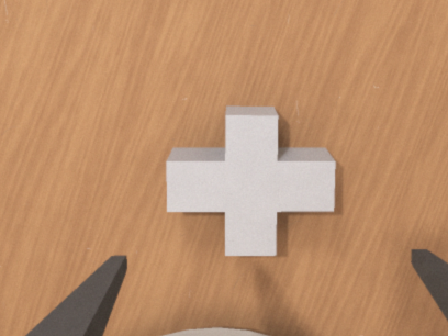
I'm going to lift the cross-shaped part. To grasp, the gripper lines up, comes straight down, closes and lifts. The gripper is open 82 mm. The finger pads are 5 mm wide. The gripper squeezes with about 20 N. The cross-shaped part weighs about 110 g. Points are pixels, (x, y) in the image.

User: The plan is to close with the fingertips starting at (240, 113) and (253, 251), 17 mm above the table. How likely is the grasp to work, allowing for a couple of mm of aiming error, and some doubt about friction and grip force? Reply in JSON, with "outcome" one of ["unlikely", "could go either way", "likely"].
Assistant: {"outcome": "could go either way"}
